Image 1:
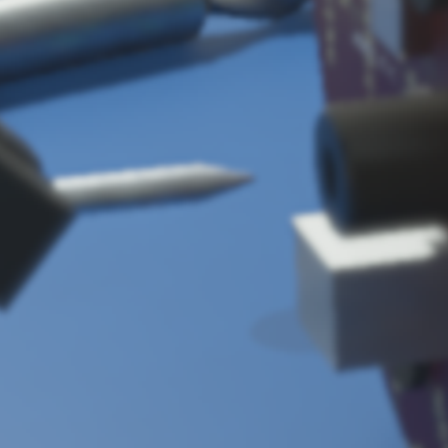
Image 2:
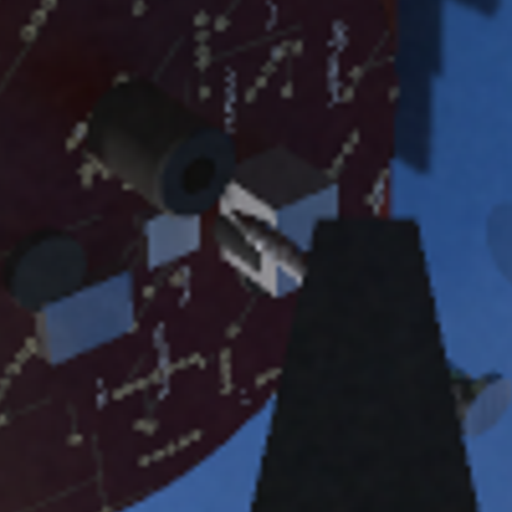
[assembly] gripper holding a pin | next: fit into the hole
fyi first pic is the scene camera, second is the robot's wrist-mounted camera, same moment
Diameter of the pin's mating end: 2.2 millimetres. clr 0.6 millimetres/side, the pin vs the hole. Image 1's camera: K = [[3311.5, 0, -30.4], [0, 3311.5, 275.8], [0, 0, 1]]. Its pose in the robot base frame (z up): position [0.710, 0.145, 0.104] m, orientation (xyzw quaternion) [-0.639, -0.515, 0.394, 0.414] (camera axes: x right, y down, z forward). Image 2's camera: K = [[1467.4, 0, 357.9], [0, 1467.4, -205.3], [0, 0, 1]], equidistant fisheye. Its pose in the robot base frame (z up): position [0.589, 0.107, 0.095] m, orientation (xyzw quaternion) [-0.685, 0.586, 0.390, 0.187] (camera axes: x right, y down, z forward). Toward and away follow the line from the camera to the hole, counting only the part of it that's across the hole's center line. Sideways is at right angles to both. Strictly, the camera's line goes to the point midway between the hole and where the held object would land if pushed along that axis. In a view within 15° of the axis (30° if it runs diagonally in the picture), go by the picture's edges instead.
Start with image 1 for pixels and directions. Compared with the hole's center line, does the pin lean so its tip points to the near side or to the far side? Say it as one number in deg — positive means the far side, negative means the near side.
-3
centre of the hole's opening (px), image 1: [329, 173]
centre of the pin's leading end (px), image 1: [254, 178]
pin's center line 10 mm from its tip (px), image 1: [95, 195]
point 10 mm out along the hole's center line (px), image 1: [171, 193]
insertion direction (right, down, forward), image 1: [0.98, -0.13, 0.12]
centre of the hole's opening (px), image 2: [198, 175]
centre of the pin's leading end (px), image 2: [231, 209]
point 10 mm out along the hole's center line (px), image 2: [272, 229]
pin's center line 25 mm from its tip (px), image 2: [445, 376]
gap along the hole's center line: 4.5 mm
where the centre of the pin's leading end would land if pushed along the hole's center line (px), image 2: [199, 186]
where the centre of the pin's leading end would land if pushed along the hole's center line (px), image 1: [324, 169]

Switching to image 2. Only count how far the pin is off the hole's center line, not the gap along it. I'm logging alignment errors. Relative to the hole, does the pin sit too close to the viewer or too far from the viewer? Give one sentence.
It sits too far from the viewer.

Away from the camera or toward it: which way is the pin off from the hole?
away
